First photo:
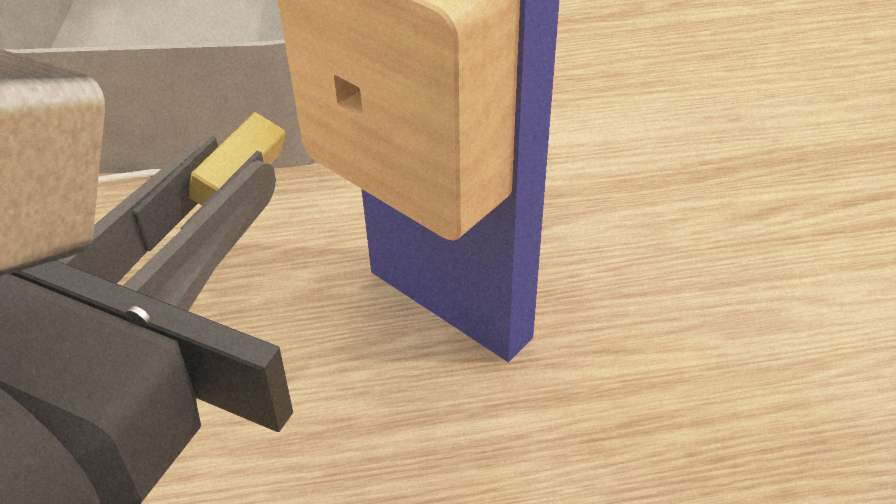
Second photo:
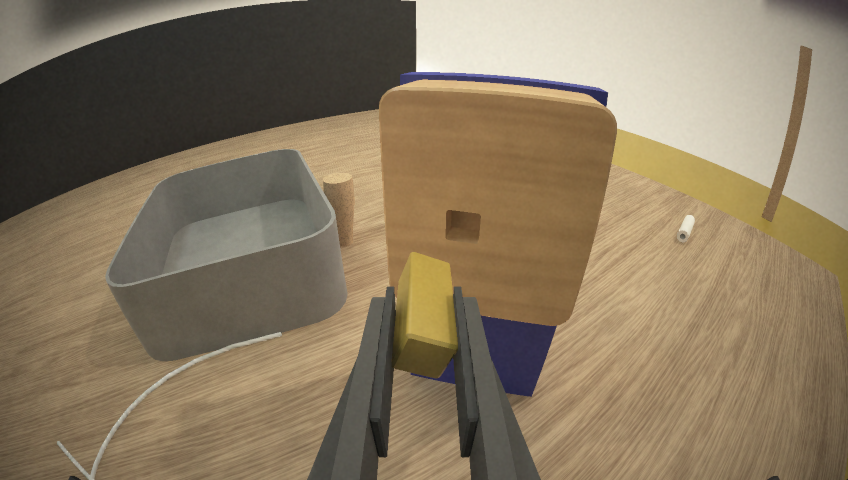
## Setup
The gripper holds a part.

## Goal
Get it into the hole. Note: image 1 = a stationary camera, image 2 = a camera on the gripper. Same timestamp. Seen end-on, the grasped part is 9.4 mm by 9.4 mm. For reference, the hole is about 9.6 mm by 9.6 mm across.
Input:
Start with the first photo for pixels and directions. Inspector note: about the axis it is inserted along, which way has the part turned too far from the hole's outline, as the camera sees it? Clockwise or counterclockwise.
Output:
clockwise
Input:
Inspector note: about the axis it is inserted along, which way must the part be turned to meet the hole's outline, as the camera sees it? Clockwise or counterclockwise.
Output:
counterclockwise
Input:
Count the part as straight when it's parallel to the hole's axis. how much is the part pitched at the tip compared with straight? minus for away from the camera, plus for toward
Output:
-13°
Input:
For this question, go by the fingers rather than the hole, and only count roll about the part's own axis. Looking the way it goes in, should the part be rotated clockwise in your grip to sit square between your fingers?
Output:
No
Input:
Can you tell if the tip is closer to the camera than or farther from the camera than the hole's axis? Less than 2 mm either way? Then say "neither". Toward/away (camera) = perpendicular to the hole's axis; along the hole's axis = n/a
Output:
Farther
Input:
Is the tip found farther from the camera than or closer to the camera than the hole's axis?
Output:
Farther
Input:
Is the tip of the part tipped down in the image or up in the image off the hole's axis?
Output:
Up
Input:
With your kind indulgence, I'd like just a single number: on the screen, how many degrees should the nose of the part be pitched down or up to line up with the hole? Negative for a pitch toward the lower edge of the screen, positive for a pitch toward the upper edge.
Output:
-10°
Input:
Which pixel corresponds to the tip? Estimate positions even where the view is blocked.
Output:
(268, 132)
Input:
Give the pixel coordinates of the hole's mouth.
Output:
(348, 96)
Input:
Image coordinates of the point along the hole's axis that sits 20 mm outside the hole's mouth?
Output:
(290, 134)
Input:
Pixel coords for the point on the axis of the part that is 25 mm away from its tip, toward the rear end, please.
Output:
(208, 193)
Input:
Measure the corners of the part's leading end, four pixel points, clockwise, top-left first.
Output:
(256, 112), (285, 130), (279, 152), (251, 135)
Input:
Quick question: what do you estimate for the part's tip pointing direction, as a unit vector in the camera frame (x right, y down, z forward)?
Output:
[0.42, -0.64, 0.64]
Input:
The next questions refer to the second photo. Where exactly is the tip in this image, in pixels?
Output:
(423, 272)
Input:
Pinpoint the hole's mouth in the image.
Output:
(462, 227)
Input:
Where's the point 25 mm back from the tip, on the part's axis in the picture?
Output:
(423, 355)
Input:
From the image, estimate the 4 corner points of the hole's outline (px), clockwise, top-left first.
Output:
(446, 209), (481, 213), (478, 244), (445, 239)
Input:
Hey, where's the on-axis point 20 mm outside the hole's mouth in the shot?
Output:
(447, 267)
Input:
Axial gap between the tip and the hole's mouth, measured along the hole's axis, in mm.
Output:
23.3 mm
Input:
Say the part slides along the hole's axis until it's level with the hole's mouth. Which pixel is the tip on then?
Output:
(446, 224)
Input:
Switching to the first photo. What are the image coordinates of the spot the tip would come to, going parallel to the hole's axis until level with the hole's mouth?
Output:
(335, 89)
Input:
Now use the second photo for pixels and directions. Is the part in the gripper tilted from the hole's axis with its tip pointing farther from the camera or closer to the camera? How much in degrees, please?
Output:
Farther, 6°
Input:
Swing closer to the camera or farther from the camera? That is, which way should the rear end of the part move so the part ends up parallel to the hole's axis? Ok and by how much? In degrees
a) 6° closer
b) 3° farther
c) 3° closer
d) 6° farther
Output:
d
